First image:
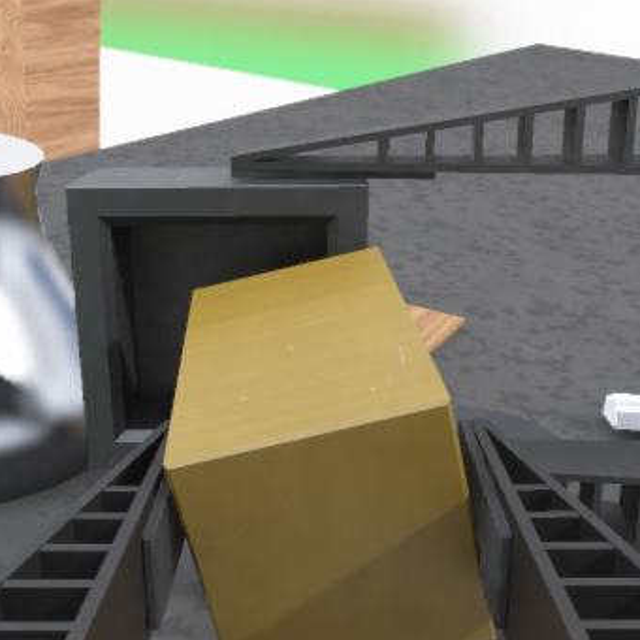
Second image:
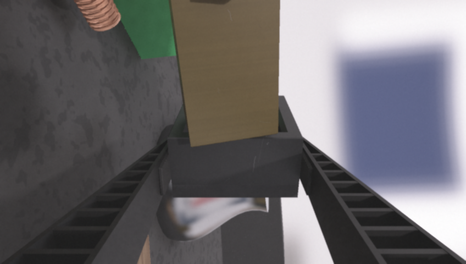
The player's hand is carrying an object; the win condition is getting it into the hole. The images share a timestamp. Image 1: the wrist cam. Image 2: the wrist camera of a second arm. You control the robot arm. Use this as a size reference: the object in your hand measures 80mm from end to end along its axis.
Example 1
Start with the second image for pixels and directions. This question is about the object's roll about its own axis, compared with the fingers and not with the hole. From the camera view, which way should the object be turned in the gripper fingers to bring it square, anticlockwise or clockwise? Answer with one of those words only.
clockwise

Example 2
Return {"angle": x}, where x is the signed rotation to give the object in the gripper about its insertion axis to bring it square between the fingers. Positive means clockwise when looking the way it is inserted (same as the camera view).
{"angle": 12}

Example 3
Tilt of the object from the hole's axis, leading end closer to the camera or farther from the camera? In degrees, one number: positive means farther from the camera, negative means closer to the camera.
4

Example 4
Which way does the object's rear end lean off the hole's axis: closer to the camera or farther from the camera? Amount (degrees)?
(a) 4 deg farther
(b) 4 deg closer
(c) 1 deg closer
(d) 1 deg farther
b

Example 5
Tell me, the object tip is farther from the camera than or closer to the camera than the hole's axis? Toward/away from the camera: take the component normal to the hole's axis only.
Closer

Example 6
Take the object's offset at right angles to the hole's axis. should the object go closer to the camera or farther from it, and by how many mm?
farther from the camera, 16.3 mm

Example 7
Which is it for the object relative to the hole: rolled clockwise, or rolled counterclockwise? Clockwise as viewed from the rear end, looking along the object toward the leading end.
Counterclockwise

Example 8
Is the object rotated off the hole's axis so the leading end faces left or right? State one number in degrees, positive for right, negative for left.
3

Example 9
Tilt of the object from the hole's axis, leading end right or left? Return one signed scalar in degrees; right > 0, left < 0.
3
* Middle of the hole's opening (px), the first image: (222, 333)
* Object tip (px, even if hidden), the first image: (306, 354)
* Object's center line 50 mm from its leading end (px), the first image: (322, 461)
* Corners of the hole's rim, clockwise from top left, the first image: (108, 227), (327, 226), (328, 432), (123, 433)
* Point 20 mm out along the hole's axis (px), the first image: (212, 362)
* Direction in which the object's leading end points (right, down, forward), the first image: [-0.06, -0.39, 0.92]
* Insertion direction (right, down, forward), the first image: [0.01, -0.34, 0.94]
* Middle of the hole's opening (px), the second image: (235, 113)
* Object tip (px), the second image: (226, 122)
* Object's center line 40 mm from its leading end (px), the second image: (220, 28)
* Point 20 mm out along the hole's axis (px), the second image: (235, 73)
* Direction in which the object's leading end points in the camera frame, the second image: [0.05, 0.88, 0.47]
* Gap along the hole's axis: 2.1 mm
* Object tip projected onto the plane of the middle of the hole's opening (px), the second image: (226, 126)
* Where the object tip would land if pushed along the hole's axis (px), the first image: (306, 351)

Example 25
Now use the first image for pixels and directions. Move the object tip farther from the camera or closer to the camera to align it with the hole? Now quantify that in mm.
Closer, 0.2 mm
